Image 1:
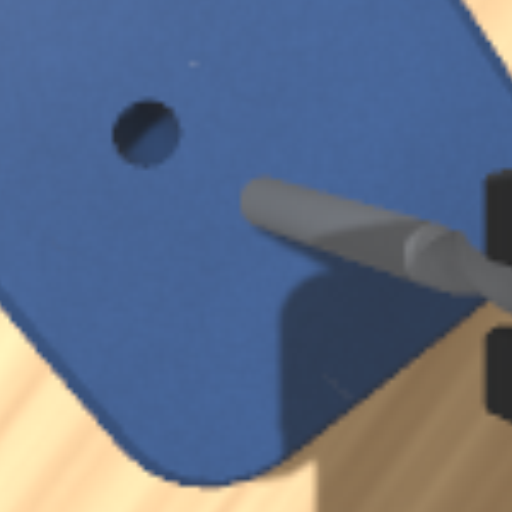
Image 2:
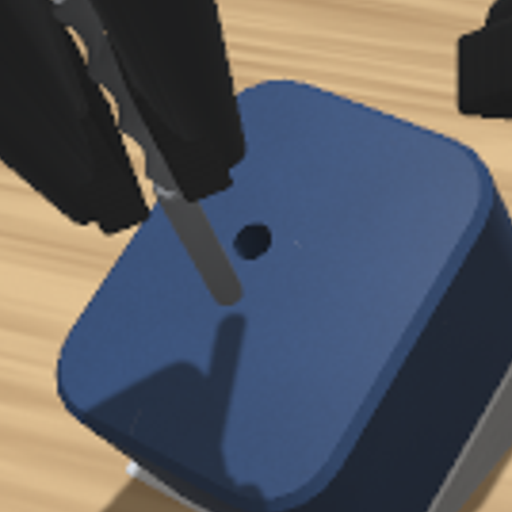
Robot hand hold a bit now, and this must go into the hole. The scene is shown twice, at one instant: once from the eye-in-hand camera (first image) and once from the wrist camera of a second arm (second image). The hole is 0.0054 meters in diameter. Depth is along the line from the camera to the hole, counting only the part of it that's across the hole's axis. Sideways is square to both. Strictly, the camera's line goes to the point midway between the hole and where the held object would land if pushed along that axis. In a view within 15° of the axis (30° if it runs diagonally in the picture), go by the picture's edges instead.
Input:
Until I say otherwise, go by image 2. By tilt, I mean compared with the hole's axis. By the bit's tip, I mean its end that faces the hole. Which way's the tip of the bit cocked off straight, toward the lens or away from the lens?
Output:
Away
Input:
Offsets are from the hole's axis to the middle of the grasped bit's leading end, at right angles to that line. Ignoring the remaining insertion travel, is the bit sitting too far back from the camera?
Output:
No.
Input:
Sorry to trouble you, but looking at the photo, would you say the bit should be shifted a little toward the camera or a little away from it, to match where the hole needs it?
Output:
away
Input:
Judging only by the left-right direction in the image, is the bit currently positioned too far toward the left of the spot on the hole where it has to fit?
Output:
Yes
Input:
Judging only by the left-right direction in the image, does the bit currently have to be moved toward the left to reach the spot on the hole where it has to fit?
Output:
No
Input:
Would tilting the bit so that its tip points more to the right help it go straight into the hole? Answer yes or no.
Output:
yes
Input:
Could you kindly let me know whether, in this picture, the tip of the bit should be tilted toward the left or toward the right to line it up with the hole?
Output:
The tip should be tilted toward the right.
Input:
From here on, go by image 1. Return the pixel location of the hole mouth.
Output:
(146, 134)
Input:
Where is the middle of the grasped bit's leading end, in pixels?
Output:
(261, 201)
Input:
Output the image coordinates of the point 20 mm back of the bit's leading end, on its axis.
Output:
(371, 235)
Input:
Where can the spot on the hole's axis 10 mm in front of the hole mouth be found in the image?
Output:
(173, 166)
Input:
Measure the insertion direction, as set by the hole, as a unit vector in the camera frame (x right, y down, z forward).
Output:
[-0.38, -0.13, 0.91]
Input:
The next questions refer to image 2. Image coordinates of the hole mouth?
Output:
(252, 241)
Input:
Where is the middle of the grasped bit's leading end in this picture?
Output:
(228, 293)
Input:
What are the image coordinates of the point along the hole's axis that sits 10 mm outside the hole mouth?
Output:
(222, 204)
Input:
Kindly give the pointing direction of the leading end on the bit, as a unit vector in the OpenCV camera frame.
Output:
[0.08, 0.40, 0.91]
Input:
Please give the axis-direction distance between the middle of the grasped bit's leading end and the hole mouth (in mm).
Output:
4.1 mm
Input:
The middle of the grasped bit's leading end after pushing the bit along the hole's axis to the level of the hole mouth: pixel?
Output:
(241, 307)
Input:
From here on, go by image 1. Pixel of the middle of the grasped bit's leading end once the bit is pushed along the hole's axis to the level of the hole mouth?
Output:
(248, 187)
